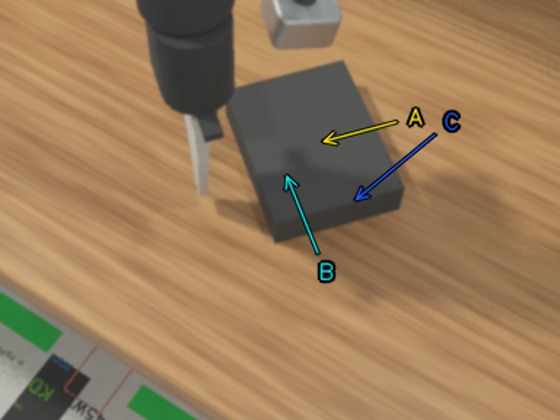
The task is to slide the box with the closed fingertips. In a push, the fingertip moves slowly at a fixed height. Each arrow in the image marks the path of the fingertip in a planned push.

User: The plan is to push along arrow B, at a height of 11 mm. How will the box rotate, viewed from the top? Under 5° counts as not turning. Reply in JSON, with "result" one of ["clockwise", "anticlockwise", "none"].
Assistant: {"result": "clockwise"}
